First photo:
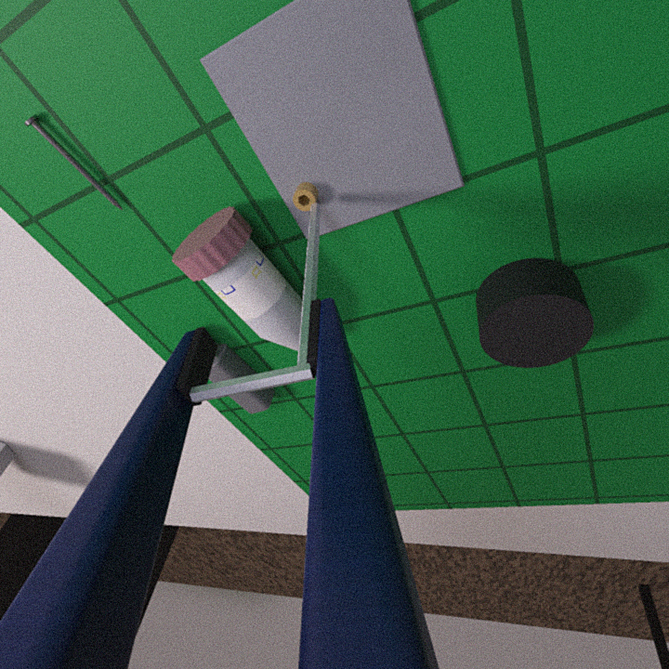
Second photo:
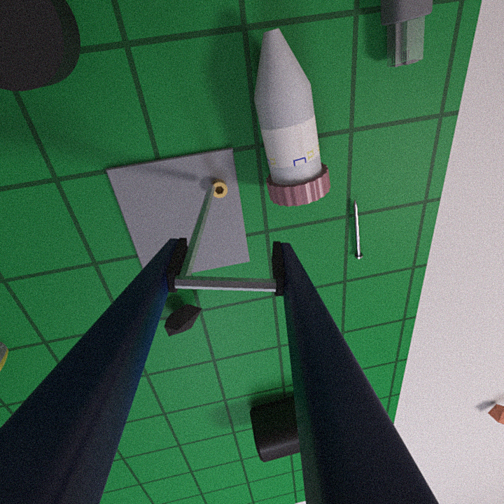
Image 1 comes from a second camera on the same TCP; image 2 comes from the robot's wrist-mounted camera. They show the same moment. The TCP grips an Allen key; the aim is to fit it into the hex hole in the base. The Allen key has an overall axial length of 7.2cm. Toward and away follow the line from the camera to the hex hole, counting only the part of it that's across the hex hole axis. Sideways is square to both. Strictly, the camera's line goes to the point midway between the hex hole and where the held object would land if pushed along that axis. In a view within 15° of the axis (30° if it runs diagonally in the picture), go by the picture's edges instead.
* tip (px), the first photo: x=315, y=207
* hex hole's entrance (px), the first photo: x=304, y=200
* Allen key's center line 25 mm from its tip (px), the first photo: x=312, y=249
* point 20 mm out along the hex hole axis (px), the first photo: x=289, y=235
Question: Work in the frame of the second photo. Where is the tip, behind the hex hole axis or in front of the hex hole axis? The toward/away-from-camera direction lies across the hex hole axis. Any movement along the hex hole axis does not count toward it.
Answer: in front
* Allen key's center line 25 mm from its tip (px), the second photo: x=204, y=210
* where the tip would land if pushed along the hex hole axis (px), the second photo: x=211, y=185
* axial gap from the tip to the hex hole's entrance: 2 mm
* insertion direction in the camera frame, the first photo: [0.16, -0.72, 0.68]
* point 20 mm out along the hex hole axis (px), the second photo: x=223, y=207
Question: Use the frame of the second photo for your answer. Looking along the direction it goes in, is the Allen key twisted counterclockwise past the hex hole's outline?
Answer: No.
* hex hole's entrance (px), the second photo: x=219, y=190
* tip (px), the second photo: x=211, y=187
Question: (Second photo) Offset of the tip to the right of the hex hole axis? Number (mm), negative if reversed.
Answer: -3
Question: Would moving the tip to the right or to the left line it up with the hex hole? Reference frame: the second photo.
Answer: right
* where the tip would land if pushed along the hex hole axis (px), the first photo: x=316, y=204
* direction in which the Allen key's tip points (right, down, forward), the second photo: [0.00, -0.53, 0.85]
